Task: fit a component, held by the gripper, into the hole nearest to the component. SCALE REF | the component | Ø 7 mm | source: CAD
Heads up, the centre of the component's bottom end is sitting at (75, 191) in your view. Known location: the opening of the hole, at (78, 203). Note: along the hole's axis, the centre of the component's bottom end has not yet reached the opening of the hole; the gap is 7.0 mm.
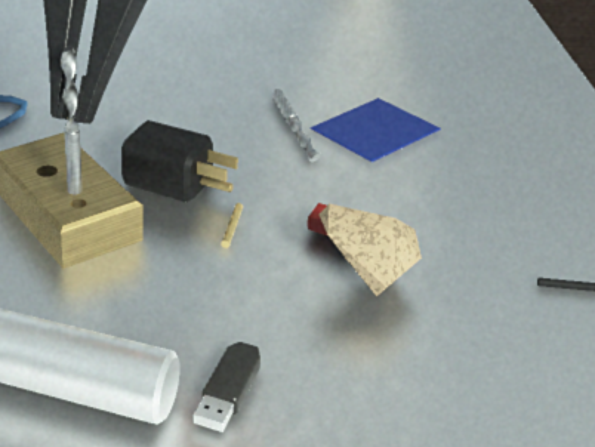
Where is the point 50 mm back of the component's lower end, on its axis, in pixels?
(70, 97)

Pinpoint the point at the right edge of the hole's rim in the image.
(86, 203)

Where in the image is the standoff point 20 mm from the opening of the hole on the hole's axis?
(76, 167)

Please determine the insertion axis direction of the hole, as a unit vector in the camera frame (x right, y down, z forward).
[0.02, 0.88, 0.48]

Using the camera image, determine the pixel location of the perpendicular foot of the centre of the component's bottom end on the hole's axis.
(77, 191)

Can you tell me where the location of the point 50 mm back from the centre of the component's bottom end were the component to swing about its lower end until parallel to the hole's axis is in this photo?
(70, 97)

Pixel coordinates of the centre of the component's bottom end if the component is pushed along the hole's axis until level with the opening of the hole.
(75, 204)

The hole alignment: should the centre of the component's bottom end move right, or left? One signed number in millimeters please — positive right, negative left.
+1.4

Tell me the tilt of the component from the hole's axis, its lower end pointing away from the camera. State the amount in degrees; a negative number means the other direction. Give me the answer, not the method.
0

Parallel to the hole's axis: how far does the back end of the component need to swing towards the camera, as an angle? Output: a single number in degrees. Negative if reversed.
0

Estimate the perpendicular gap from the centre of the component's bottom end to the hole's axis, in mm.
1.5 mm
